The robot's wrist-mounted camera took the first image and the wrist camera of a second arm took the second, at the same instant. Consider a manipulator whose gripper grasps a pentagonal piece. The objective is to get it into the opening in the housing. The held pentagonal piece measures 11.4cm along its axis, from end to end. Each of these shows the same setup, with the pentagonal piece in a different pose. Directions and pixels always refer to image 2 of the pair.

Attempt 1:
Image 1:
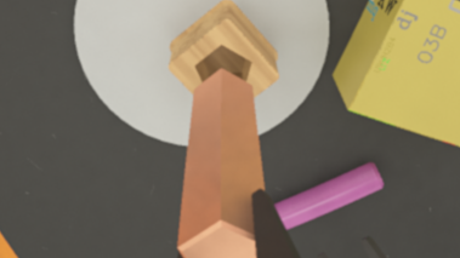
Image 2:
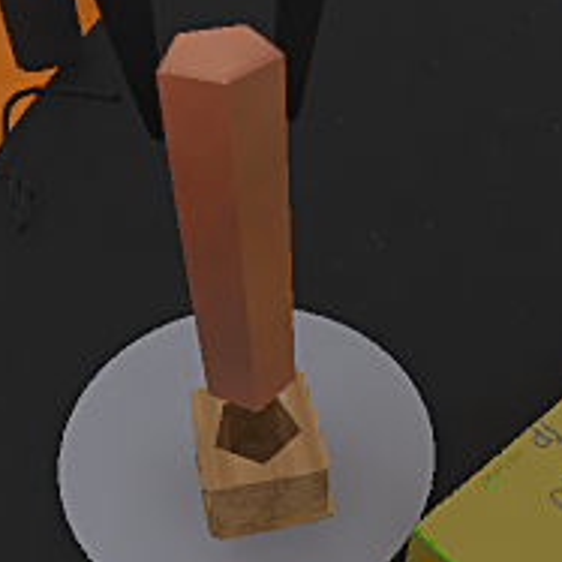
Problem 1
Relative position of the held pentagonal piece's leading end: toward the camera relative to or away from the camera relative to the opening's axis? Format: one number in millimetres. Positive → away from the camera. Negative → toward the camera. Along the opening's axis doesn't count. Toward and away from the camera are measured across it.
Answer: 0.0

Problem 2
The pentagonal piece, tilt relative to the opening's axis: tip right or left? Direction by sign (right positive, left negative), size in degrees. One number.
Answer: 0

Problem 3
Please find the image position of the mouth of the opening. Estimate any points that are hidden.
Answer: (255,427)

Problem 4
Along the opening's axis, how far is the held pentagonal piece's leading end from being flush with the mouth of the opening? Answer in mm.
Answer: 26.5 mm

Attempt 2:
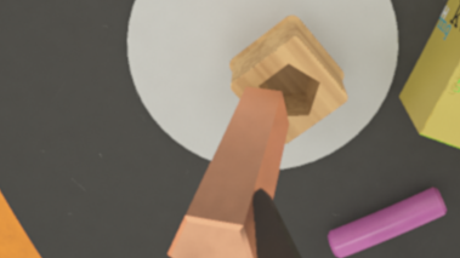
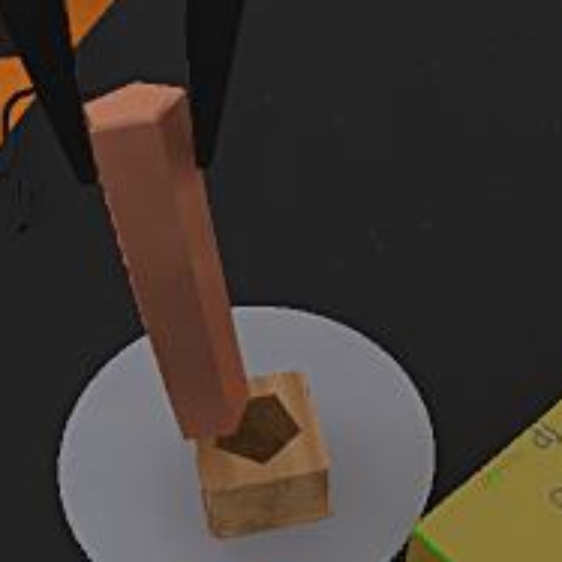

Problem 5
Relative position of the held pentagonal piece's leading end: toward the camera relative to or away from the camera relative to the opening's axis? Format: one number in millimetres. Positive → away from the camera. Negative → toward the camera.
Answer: 3.4

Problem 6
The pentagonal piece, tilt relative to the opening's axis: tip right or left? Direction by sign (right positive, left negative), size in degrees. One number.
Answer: 4

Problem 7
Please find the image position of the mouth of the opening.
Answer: (255,427)

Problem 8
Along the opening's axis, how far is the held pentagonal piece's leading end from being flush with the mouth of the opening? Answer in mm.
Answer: 7.1 mm

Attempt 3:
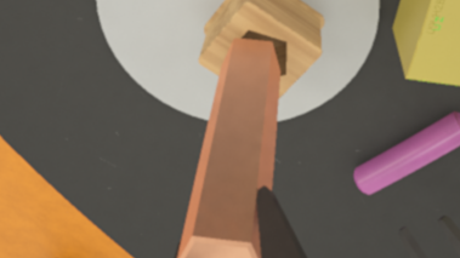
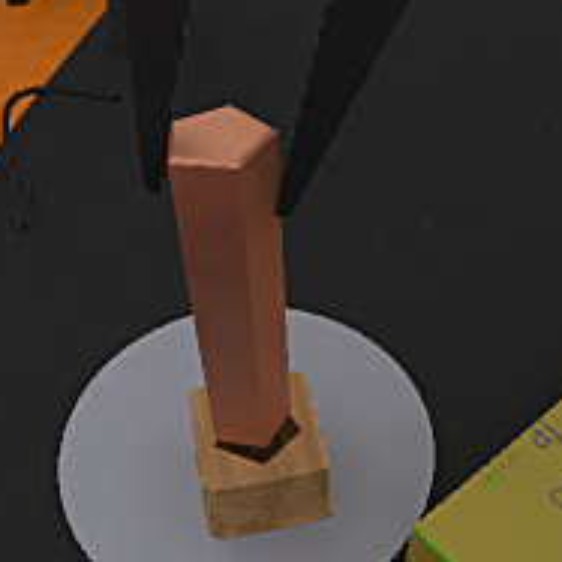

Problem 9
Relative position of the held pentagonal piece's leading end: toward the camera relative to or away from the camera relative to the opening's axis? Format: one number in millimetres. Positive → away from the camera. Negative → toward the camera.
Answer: 2.6

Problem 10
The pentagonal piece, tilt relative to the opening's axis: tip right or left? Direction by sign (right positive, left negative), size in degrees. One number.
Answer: 0

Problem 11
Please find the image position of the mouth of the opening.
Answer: (255,427)

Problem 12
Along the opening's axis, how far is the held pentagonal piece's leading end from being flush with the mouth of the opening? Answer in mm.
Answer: 2.4 mm

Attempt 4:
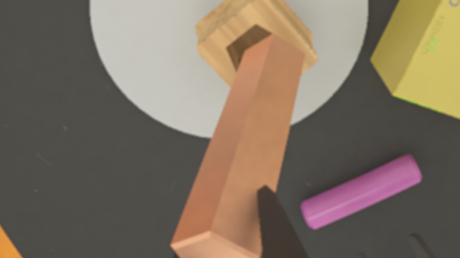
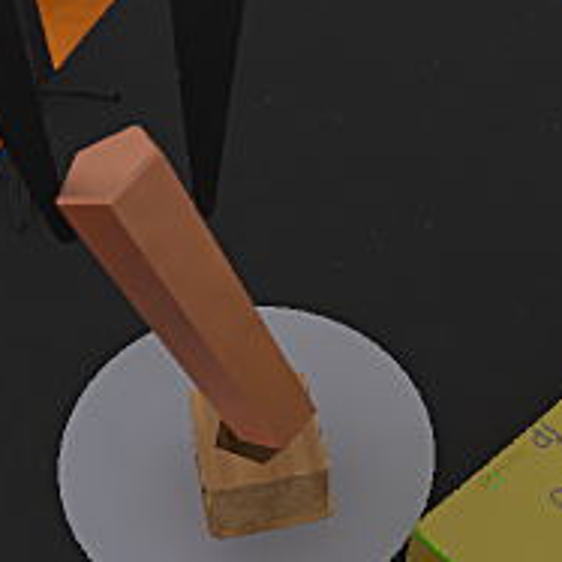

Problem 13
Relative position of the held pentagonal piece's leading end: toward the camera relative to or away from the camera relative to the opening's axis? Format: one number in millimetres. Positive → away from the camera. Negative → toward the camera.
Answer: -3.1

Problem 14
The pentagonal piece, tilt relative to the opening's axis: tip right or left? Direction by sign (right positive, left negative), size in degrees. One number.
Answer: 18

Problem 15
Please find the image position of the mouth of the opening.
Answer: (255,427)

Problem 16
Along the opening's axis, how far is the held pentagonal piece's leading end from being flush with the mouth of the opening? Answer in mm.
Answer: 9.2 mm

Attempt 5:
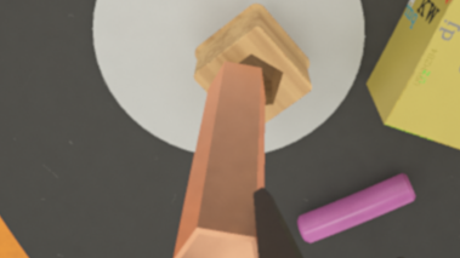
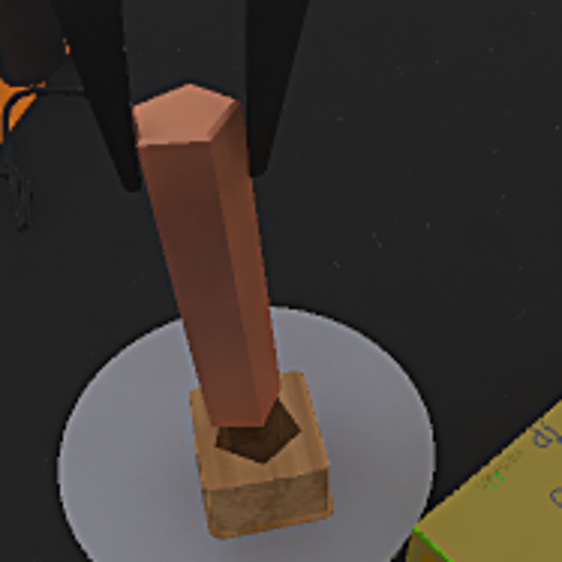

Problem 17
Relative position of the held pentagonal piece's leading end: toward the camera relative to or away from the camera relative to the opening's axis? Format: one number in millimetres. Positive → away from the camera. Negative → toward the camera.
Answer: 6.3

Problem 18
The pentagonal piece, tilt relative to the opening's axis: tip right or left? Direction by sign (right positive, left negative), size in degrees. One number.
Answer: 3

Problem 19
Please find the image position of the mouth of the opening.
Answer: (255,427)

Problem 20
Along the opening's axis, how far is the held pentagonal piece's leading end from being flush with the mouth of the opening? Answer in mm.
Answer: 7.8 mm
